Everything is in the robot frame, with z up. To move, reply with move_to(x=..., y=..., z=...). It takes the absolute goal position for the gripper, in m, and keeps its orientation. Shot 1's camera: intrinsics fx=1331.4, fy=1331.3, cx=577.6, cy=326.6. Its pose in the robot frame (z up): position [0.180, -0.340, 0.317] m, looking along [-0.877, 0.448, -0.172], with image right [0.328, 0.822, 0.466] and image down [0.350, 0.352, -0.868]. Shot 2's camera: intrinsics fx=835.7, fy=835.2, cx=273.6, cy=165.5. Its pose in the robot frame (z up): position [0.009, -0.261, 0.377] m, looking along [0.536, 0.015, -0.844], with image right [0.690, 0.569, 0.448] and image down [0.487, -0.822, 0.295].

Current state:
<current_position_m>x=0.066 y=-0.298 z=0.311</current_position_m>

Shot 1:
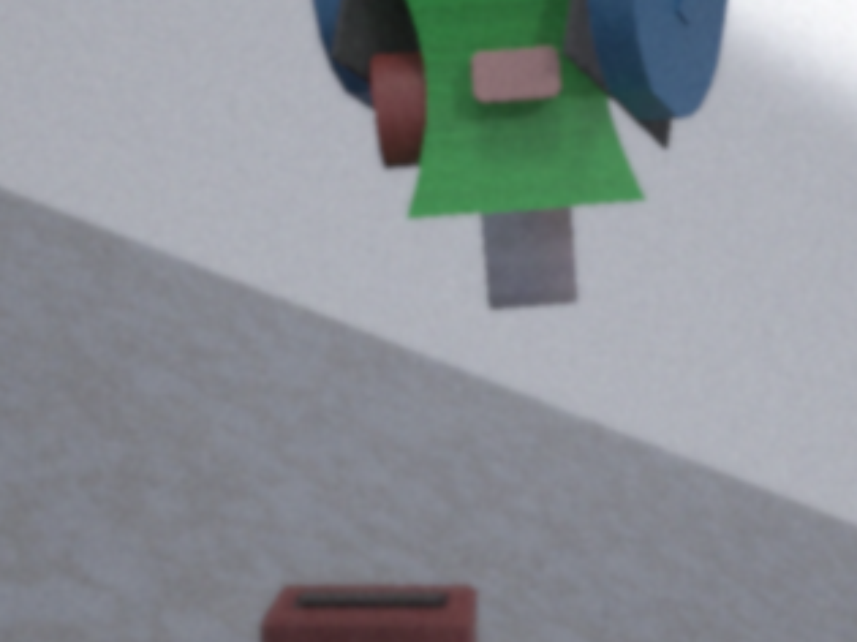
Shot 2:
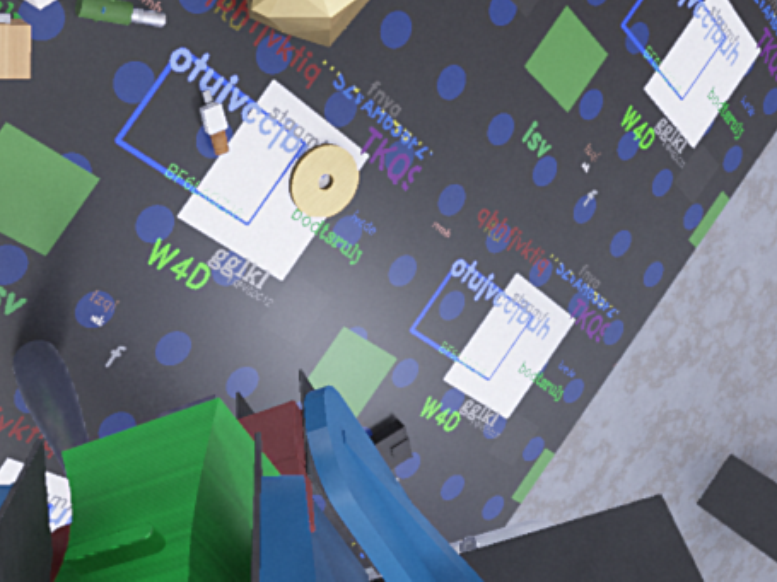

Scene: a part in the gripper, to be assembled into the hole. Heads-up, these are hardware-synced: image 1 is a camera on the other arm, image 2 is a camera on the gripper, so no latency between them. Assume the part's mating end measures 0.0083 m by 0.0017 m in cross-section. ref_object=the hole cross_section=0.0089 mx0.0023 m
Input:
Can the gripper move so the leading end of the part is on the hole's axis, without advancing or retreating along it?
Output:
move_to(x=0.102, y=-0.321, z=0.308)
